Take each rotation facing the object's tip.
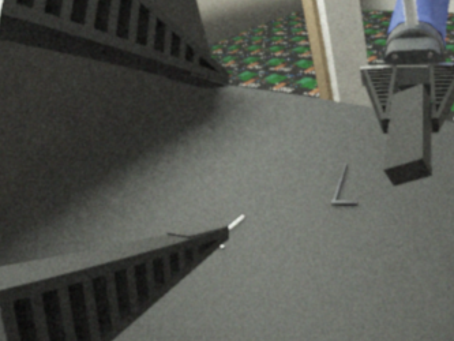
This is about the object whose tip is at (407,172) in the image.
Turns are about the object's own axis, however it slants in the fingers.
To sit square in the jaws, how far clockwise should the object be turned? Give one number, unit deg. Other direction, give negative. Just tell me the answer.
21
